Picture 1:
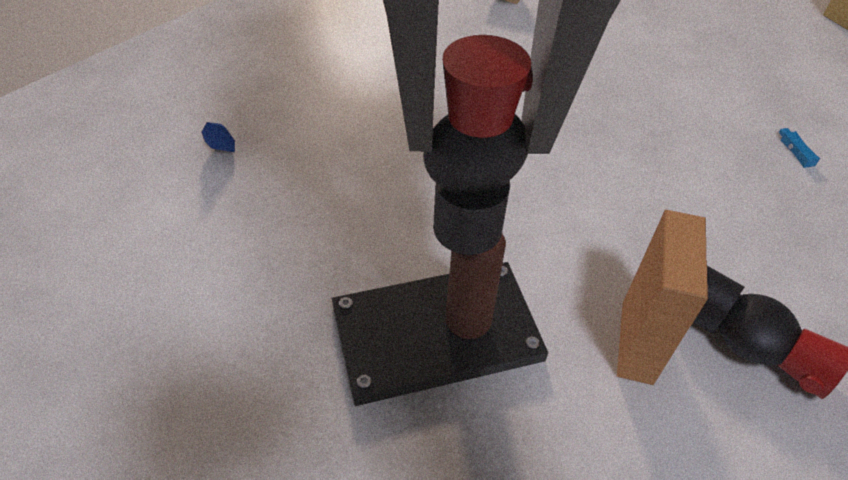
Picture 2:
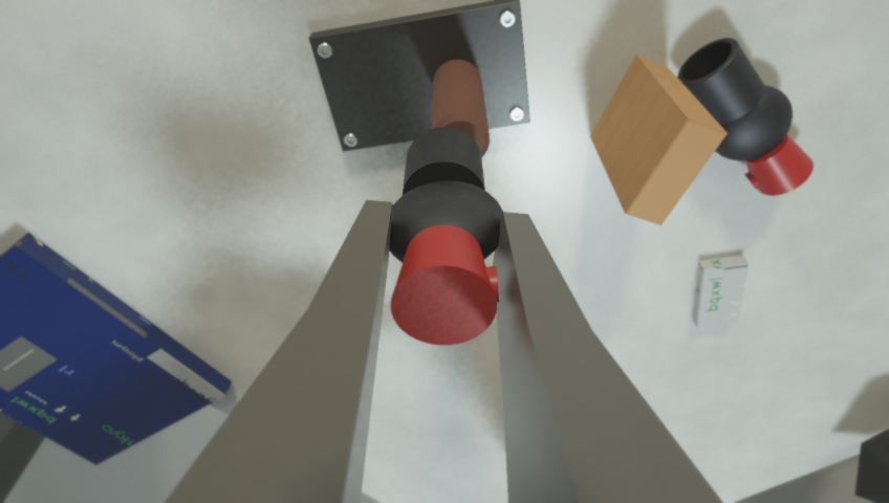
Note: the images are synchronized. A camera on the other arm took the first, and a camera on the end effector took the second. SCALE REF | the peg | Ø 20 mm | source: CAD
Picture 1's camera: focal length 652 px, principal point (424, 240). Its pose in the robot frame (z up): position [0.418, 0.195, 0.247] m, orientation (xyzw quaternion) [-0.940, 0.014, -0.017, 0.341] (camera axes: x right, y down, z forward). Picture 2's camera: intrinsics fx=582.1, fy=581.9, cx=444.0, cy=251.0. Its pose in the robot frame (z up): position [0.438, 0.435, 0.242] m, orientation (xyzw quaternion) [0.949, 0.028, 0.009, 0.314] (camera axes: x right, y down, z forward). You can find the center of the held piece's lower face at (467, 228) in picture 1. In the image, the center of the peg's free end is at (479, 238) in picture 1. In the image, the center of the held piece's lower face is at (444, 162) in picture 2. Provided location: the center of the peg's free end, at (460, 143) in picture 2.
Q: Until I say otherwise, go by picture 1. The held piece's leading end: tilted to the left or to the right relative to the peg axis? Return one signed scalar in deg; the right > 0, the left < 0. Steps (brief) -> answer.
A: Leading end at (467, 228)
50 mm back along its center line: (480, 117)
If it were straight, that would be at (480, 117)
The difference has a component of 0.0 px to the left
At about 3.39 px/mm, that's 0.0 / 3.39 = 0.0 mm
Its rear end leans asin(0.0 / 50) = 0° that way
=> 0
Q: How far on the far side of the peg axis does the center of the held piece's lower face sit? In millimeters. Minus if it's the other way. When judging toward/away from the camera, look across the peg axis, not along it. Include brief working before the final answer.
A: Picture 1: leading end at (467, 228), peg at (479, 238)
Picture 2: leading end at (444, 162), peg at (460, 143)
Let g be the gap along the axis, d the offset away from picture 1's camera, and s the offset to the right in picture 1
s ≈ -4.7 mm
In picture 1 it looks 2.9 mm out along the axis: 0.65 g + 0.76 d + 0.01 s = 2.9
In picture 2 it looks 5.7 mm out along the axis: 0.44 g - 0.86 d + 0.27 s = 5.7
Solving: g = 8.8 mm, d = -3.6 mm
=> -3.6
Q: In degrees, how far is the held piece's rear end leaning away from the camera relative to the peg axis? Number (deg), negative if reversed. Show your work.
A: If it were straight, the held piece would be seen about 41° from end-on
It's seen about 41° from end-on
Its rear end leans 41 - 41 = 0°
=> 0
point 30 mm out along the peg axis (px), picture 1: (487, 180)
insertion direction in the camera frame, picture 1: [-0.02, 0.64, 0.77]
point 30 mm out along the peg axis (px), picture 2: (462, 189)
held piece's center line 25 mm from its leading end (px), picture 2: (443, 202)
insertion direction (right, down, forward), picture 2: [0.00, -0.60, 0.80]
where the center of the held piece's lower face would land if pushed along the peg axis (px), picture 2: (444, 149)
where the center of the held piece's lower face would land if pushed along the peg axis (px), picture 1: (465, 244)
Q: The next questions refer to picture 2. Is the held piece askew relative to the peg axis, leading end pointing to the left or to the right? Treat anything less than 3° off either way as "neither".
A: neither
